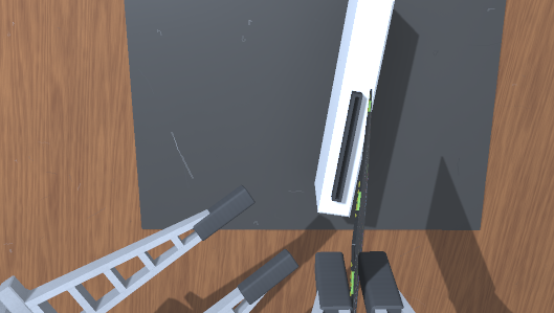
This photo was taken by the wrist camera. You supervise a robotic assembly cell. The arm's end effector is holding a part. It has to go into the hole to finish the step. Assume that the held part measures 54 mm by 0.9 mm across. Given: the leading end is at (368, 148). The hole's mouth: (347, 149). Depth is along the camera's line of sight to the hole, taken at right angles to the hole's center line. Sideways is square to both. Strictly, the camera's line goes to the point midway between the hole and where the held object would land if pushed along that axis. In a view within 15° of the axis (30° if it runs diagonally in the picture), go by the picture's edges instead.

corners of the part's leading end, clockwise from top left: (369, 91), (372, 92), (366, 199), (364, 199)
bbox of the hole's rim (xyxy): [335, 97, 359, 198]
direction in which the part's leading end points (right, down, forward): [0.16, -0.49, 0.86]
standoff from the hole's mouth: 50.8 mm
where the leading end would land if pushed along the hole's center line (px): (354, 115)
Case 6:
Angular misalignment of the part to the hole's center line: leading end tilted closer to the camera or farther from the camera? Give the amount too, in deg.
closer, 9°
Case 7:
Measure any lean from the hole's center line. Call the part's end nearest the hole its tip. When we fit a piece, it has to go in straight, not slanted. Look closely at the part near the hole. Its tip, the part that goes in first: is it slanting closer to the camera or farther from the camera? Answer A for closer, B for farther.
A
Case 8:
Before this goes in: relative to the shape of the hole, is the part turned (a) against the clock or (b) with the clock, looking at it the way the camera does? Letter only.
a
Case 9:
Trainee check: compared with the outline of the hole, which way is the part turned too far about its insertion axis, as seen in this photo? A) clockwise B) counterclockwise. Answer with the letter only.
B
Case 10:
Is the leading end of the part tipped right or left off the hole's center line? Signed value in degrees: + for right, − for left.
14
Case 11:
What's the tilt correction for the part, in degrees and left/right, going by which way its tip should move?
14° left
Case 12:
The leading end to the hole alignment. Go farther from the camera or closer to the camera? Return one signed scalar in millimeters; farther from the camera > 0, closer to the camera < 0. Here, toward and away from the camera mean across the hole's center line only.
15.7
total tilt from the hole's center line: 17°
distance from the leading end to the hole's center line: 18.1 mm
